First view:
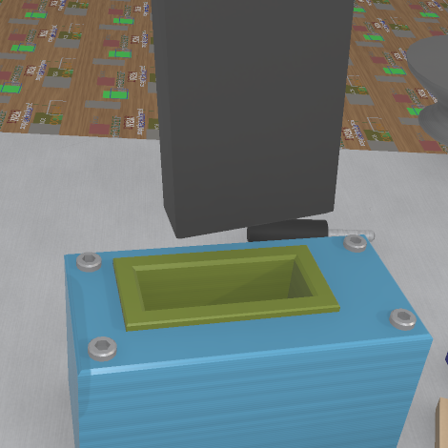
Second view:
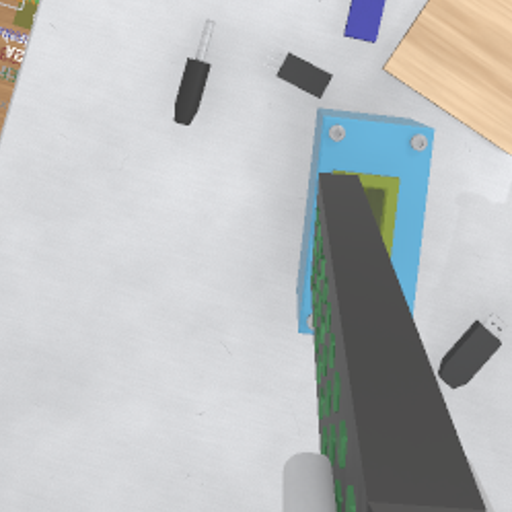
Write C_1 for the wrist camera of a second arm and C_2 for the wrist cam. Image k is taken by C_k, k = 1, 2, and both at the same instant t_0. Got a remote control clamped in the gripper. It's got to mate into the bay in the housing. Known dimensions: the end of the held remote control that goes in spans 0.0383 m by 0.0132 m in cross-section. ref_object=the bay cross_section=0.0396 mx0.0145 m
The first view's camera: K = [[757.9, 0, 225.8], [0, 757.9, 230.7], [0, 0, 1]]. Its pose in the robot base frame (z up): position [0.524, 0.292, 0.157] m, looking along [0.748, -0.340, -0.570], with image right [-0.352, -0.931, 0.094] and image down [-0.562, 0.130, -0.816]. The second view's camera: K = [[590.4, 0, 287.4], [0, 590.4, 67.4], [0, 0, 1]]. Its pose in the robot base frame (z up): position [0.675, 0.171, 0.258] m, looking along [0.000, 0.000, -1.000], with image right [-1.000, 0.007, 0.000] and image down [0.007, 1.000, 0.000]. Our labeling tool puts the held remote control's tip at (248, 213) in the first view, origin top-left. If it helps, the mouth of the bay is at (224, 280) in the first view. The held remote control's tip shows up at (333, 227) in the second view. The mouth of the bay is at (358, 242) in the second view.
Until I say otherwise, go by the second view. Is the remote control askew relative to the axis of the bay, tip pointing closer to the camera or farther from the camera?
closer
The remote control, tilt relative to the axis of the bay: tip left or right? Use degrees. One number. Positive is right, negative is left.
2
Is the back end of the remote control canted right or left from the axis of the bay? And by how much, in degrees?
left, 2°
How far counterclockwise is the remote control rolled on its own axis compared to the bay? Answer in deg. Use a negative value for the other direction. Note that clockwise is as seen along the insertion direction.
3
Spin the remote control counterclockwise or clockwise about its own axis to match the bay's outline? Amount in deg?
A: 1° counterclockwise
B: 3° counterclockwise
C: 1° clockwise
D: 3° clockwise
D
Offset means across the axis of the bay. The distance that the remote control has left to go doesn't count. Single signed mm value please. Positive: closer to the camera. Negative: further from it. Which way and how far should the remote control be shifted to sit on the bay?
-11.3
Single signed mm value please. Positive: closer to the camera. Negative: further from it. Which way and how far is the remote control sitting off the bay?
11.3
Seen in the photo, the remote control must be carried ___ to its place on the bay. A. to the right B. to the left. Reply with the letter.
A
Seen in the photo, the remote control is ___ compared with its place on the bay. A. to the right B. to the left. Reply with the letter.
B
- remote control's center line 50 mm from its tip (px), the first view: (251, 8)
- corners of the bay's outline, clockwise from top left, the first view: (136, 268), (294, 256), (313, 293), (145, 308)
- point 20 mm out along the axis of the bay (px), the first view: (233, 209)
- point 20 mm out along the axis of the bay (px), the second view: (366, 261)
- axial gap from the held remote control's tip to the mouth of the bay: 11.4 mm
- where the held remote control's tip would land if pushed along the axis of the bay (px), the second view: (331, 219)
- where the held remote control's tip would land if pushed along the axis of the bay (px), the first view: (243, 251)
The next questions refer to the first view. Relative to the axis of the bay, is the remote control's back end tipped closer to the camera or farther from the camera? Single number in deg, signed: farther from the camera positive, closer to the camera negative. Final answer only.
-2
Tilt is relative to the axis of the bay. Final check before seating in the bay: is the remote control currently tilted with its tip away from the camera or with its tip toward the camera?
It is tilted with its tip 2° away from the camera.
